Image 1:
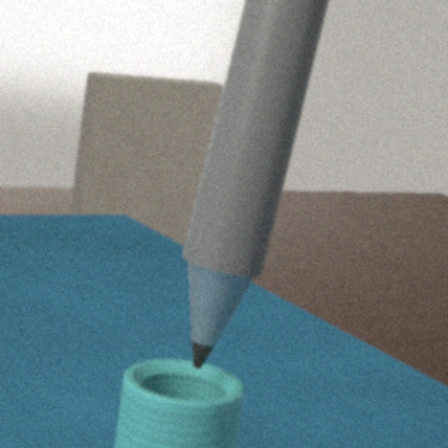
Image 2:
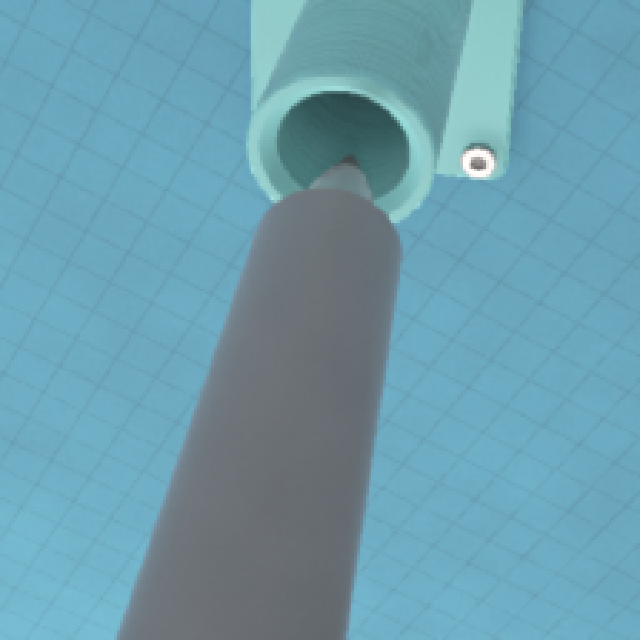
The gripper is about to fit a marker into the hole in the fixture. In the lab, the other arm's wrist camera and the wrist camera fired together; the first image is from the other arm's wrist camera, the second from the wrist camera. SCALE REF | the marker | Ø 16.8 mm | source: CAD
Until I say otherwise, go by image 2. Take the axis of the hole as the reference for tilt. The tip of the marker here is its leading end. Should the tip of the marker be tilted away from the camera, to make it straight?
No
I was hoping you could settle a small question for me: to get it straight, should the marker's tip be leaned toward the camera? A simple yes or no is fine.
Yes
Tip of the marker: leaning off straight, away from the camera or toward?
Away
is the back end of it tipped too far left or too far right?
right
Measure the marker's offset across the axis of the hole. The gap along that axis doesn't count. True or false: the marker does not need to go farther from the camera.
False
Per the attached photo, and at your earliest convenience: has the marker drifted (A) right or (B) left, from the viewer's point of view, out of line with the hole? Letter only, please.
A
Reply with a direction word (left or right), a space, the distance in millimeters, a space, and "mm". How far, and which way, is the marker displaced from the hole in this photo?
right 1 mm
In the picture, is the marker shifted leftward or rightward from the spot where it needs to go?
It's shifted rightward.
